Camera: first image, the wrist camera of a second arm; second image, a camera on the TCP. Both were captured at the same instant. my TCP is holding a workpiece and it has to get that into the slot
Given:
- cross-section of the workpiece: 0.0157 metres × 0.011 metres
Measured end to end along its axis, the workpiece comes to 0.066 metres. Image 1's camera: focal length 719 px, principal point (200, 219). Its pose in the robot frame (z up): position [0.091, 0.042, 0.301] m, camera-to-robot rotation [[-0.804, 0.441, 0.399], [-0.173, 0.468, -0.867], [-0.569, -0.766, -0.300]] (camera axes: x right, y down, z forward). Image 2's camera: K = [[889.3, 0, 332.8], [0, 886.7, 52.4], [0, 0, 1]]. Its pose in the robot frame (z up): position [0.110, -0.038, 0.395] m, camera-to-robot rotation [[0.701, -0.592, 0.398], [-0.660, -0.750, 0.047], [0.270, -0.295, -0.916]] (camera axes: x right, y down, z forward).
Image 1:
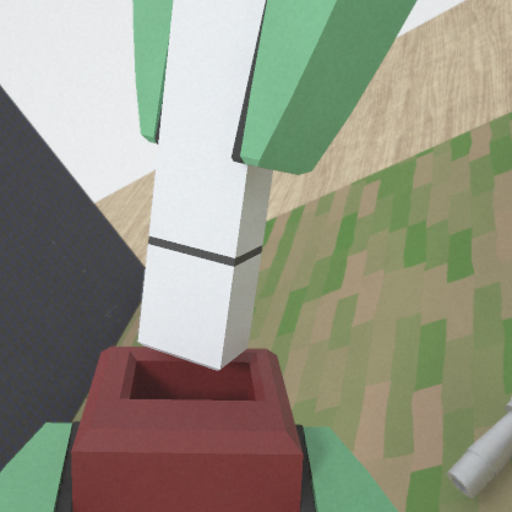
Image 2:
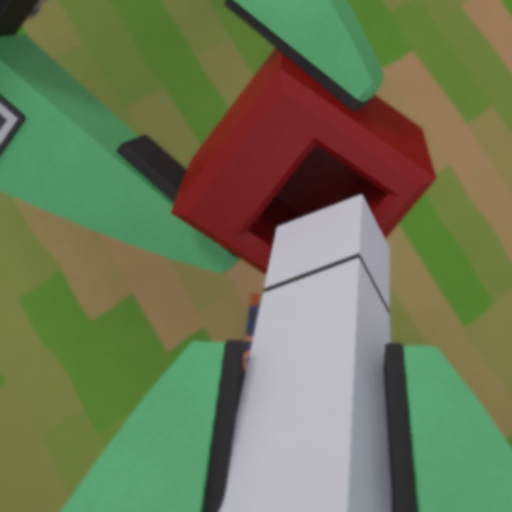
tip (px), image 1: (193, 349)
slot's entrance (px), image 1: (193, 373)
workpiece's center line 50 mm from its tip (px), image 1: (229, 53)
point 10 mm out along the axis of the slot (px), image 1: (194, 318)
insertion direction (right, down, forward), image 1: [-0.02, 0.97, 0.24]
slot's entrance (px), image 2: (317, 216)
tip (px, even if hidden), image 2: (333, 234)
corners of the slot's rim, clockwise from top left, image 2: (315, 147), (388, 197), (318, 281), (246, 234)
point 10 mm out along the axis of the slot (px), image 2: (316, 243)
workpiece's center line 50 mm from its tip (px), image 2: (310, 463)
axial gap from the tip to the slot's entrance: 3.0 mm
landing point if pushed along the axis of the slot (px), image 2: (333, 226)
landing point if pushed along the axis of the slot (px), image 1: (192, 365)
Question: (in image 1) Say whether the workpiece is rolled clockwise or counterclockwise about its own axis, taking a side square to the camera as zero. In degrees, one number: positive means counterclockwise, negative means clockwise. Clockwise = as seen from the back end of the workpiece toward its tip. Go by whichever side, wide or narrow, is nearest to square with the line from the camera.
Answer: -25
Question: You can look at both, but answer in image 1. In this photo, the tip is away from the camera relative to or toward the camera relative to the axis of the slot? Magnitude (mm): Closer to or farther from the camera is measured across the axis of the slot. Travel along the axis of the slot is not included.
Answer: away, 3.4 mm
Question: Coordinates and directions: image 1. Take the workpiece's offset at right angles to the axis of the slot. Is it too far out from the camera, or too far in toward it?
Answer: Too far out from the camera, 3.4 mm.
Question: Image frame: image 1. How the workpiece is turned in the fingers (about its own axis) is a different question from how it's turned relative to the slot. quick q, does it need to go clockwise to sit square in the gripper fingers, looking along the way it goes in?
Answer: yes
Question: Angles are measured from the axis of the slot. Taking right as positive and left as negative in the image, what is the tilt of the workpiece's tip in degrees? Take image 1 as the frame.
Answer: -6°
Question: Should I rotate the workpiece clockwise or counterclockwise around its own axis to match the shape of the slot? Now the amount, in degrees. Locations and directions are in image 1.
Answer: counterclockwise, 28 deg
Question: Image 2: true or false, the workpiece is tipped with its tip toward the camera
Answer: true
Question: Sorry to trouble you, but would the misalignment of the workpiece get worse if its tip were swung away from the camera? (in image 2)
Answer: No
